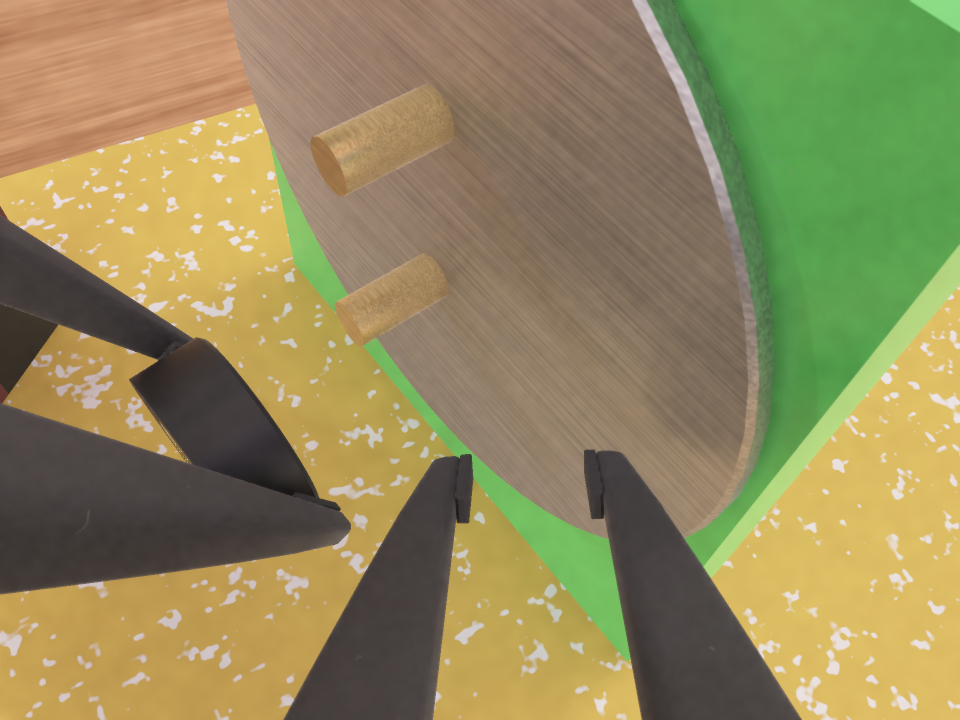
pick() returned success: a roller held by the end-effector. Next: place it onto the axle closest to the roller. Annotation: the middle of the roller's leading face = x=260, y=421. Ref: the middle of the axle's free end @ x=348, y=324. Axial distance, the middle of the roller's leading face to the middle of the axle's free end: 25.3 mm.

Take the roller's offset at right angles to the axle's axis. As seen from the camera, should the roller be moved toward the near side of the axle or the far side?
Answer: far

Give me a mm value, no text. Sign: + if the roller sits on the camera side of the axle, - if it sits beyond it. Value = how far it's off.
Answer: 9.5

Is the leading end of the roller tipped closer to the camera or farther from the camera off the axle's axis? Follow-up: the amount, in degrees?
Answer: Closer, 1.2°

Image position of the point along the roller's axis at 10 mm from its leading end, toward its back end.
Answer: x=210, y=455

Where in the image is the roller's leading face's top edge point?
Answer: x=199, y=335

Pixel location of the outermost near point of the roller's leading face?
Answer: x=272, y=417

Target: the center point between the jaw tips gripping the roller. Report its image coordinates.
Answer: x=269, y=440

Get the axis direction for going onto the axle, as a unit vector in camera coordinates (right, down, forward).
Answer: [0.78, -0.50, 0.37]

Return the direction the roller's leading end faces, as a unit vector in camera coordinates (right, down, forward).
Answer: [0.76, -0.55, 0.35]

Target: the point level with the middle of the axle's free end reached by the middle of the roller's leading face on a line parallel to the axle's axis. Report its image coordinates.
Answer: x=380, y=349

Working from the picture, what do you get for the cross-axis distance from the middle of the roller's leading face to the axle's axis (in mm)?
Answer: 11.9 mm
